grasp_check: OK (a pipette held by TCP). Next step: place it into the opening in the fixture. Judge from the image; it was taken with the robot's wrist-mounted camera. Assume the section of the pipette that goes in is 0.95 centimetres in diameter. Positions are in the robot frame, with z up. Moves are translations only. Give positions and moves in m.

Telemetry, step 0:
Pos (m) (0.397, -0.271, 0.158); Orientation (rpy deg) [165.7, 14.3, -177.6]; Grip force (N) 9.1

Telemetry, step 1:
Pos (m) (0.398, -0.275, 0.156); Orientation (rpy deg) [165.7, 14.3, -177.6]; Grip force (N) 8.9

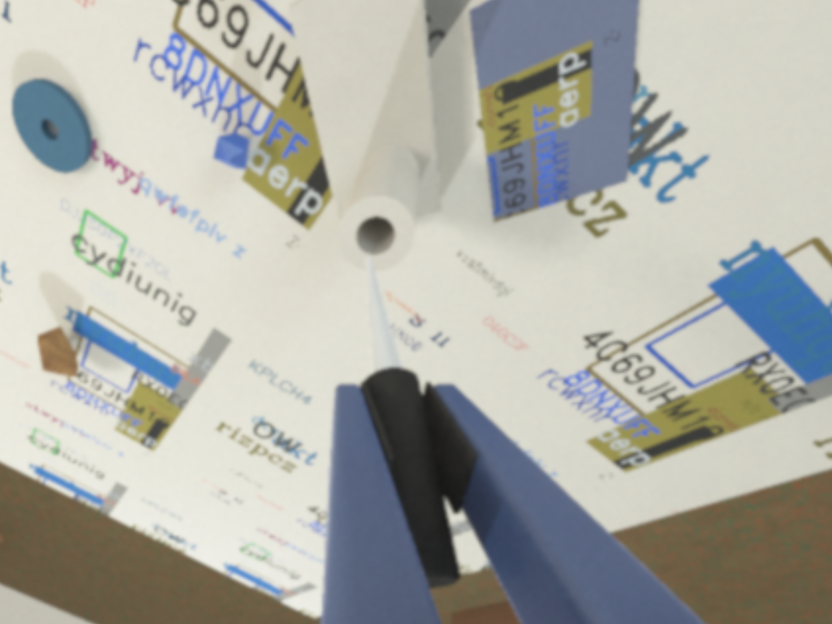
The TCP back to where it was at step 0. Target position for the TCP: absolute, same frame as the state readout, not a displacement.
(0.397, -0.271, 0.158)

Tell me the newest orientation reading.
[165.7, 14.3, -177.6]
